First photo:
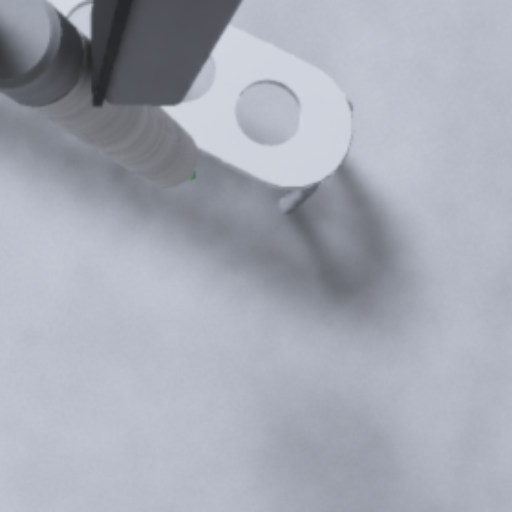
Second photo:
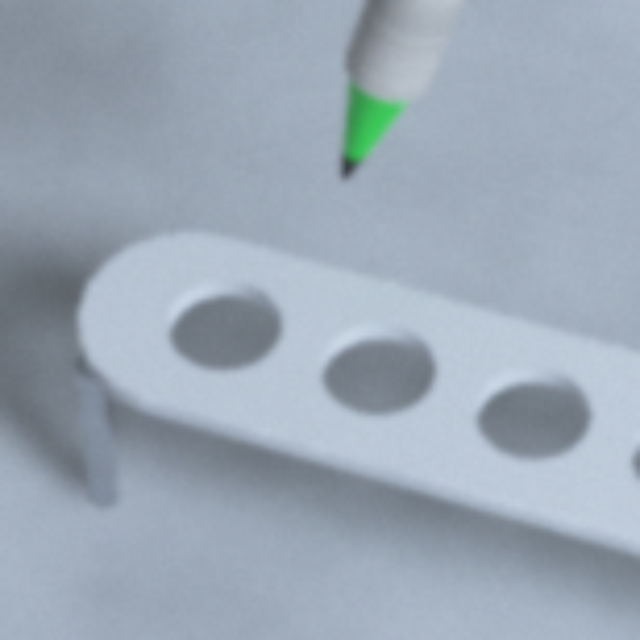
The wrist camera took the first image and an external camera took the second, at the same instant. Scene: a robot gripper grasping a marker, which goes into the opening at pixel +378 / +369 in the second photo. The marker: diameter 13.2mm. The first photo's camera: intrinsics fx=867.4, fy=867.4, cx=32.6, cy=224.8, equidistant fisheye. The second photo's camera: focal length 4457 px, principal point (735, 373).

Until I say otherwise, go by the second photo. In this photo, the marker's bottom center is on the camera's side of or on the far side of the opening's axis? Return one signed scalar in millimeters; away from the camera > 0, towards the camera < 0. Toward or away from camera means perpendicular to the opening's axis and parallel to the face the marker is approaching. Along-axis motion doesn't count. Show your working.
The second photo: bottom at (344, 176), opening at (378, 369)
The first photo: bottom at (192, 176), opening at (182, 69)
Let g be the gap along the axis, d the offset away from the second photo's camera, and s the offset to the right in the second photo
s ≈ -4.6 mm
In the second photo it looks 29.2 mm out along the axis: 0.62 g + 0.79 d = 29.2
In the first photo it looks -24.3 mm out along the axis: 0.31 g - 0.95 d - 0.04 s = -24.3
Solving: g = 10.1 mm, d = 29.1 mm
Answer: 29.1
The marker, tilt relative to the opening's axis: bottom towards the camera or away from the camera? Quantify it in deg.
2 deg towards
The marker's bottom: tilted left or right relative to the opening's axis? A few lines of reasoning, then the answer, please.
Bottom at (344, 176)
30 mm back along its center line: (398, 41)
If it were straight, that would be at (341, 42)
The difference has a component of 56.4 px right
At about 6.87 px/mm, that's 56.4 / 6.87 = 8.2 mm
Its top leans asin(8.2 / 30) = 16° that way, so its bottom points left
Answer: Left
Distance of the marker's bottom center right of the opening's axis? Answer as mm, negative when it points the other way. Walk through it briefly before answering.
Bottom at (344, 176), opening at (378, 369)
Gap along the axis ≈ 10.1 mm
Pushed straight in, it lands at (345, 219)
Its miss has a component of 30.5 px left
Scale that way ≈ 6.65 px/mm
Offset = 30.5 / 6.65 = 4.6 mm
Answer: -4.6
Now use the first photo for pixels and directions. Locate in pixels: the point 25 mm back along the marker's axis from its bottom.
(165, 155)
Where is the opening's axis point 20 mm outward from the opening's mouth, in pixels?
(185, 43)
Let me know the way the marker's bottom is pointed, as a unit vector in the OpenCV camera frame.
[0.39, 0.12, 0.91]
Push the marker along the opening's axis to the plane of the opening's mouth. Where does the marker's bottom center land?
(190, 184)
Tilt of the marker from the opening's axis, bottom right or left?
Right
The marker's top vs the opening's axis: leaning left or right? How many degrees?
16 deg left
